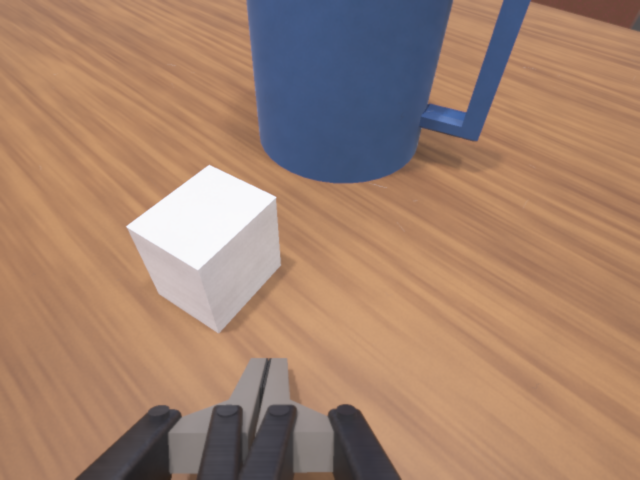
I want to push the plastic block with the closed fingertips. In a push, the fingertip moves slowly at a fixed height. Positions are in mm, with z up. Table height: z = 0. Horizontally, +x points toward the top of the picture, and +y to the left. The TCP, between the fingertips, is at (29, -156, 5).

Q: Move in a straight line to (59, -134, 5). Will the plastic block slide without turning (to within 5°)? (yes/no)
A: no

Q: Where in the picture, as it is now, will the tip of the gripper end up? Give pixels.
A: (214, 291)

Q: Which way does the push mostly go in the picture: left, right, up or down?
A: up

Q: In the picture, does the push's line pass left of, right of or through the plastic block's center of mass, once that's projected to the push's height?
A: Left of it
